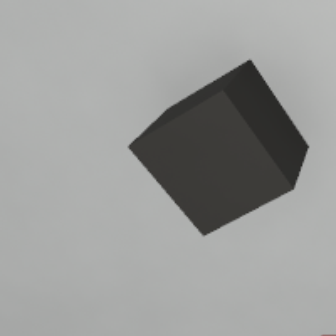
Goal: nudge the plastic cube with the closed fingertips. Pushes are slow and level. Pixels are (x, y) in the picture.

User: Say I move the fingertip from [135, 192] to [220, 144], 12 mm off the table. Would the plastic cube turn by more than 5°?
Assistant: No.
